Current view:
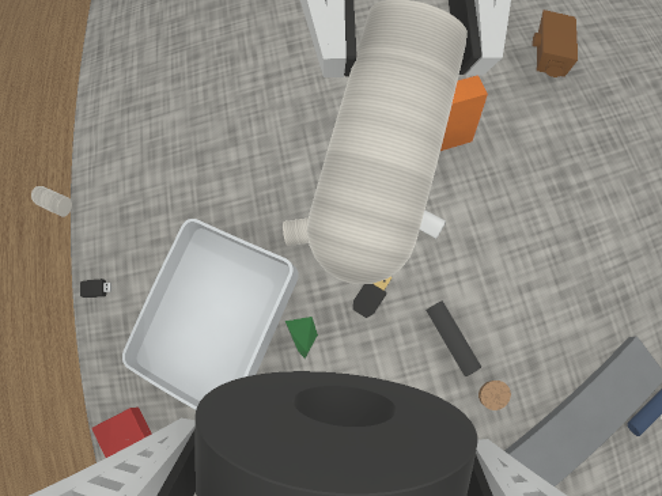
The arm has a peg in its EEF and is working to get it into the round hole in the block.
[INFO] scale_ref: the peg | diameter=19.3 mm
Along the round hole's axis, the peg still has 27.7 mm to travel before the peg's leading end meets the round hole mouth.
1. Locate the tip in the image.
[347, 280]
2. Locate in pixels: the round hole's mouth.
[344, 404]
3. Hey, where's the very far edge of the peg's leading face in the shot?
[348, 279]
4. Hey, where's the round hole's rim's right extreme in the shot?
[396, 408]
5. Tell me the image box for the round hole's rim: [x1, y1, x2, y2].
[293, 386, 396, 426]
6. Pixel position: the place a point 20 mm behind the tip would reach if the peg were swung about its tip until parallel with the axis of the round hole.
[359, 168]
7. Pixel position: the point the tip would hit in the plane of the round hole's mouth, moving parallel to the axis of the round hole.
[333, 422]
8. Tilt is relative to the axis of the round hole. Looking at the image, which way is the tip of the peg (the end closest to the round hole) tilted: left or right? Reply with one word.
left
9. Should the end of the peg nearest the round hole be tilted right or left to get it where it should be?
right
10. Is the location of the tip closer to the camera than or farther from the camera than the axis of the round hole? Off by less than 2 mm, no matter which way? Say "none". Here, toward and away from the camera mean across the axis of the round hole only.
Closer
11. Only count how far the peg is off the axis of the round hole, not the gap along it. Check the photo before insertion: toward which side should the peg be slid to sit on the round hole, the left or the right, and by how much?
The right, 2 mm
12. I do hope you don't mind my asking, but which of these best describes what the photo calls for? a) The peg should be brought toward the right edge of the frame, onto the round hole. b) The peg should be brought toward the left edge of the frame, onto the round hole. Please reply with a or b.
a
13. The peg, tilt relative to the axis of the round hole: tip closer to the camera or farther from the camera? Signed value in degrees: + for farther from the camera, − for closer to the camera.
0
